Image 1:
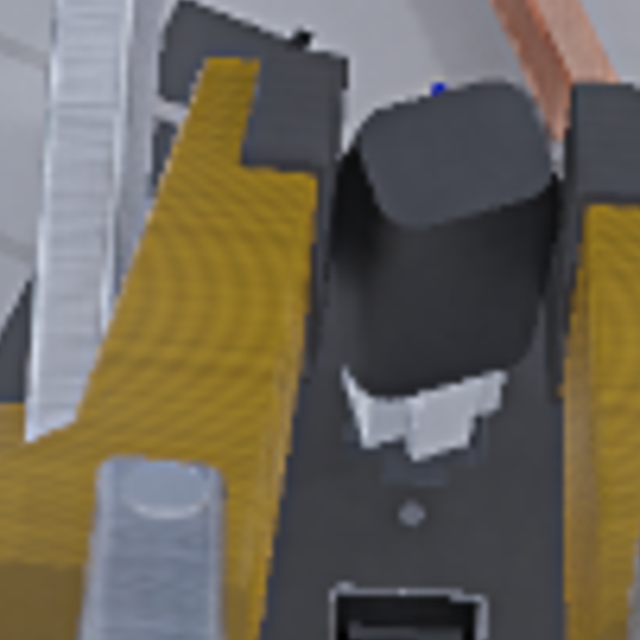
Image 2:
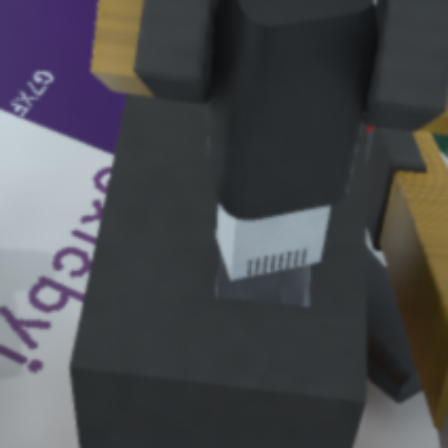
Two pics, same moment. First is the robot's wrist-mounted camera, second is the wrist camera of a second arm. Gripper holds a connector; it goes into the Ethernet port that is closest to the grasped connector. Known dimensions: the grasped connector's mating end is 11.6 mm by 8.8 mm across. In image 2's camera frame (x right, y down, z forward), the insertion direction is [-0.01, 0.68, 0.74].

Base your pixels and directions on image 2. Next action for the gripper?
Turn the connector 20.8° clockwise, as seen from its back end. Then push it straight in.
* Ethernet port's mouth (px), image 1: (416, 421)
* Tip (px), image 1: (419, 394)
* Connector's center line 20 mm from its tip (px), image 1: (434, 296)
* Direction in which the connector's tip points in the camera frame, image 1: [-0.08, 0.48, 0.87]
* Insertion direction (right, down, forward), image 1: [-0.08, 0.47, 0.88]
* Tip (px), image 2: (267, 250)
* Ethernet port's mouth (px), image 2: (263, 278)
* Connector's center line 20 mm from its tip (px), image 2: (280, 148)
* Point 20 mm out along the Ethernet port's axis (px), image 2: (275, 183)
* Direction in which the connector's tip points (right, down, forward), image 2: [-0.01, 0.67, 0.74]
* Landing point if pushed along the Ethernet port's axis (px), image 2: (264, 278)
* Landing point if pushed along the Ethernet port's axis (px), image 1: (415, 421)
